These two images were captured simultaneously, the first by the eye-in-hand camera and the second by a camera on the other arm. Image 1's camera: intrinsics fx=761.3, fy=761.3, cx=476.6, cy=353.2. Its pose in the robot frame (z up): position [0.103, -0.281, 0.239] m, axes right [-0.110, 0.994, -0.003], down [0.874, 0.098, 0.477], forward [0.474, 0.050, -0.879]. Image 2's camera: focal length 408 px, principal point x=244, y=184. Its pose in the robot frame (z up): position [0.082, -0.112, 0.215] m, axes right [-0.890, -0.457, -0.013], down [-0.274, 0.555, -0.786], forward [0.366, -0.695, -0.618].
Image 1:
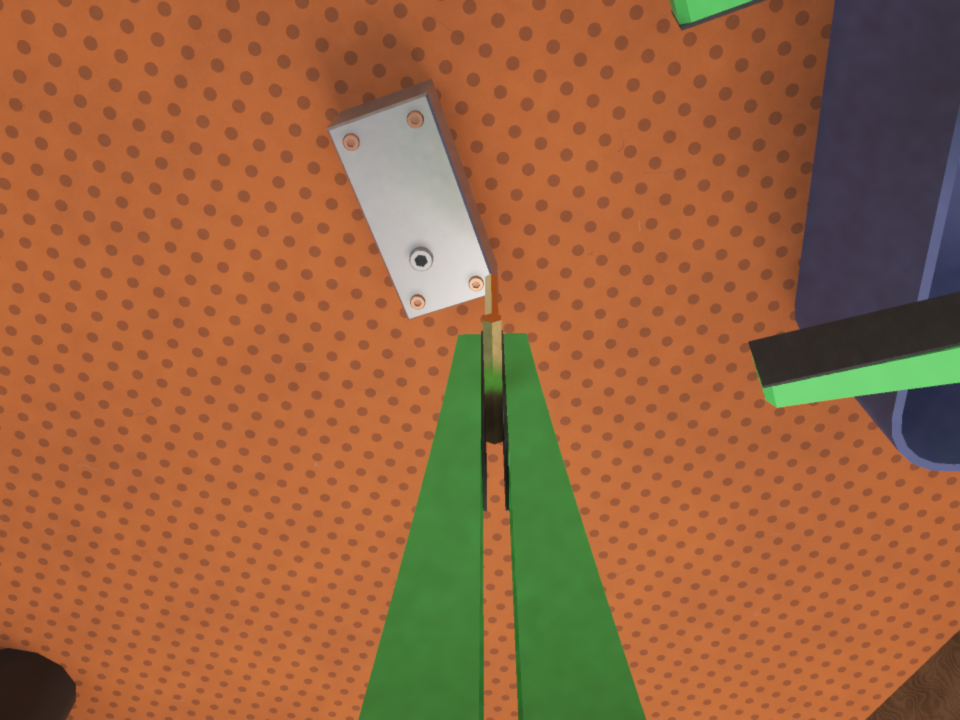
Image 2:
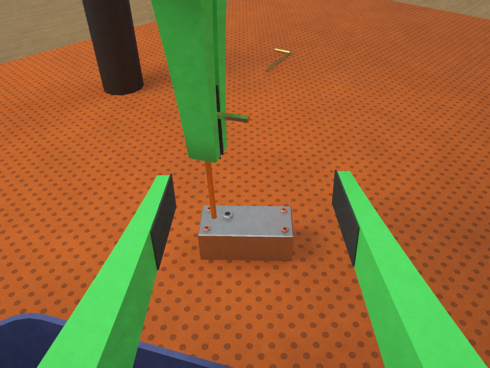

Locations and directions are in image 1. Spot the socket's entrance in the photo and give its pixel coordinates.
x=421, y=260

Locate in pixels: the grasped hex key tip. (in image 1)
x=490, y=279

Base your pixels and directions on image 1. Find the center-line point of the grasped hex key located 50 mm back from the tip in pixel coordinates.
x=493, y=372

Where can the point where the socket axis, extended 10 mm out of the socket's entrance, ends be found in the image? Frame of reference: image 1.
x=418, y=273

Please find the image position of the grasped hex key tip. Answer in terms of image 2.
x=214, y=217

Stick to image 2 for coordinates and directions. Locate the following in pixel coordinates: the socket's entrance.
x=227, y=213

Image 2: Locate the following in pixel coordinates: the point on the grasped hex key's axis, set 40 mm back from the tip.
x=208, y=164

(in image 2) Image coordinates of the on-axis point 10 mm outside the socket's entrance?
x=227, y=202

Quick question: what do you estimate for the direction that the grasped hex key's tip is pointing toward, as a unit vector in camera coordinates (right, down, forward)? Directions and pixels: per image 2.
[0.04, 0.79, 0.61]

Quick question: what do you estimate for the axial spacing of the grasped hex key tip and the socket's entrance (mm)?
14.5 mm

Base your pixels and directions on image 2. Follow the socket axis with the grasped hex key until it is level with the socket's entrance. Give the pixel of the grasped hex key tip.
x=215, y=233

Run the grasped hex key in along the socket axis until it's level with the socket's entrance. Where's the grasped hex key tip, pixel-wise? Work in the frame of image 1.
x=490, y=260

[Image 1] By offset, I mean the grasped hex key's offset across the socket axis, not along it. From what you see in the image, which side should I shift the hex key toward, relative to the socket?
The left

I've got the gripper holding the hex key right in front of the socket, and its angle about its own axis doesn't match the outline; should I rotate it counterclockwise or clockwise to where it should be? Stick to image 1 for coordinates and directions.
Rotate it 17° counterclockwise.

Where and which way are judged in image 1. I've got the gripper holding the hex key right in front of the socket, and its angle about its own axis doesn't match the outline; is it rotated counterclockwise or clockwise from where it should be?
It's rotated 17° clockwise from where it should be.

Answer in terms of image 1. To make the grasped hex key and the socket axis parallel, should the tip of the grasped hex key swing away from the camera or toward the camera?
Away

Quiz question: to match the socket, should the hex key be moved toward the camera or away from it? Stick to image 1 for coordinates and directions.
Away from it

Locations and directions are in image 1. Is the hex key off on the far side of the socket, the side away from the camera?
No

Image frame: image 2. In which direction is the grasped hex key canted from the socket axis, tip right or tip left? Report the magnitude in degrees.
Right, 1°

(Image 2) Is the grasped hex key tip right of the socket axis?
No
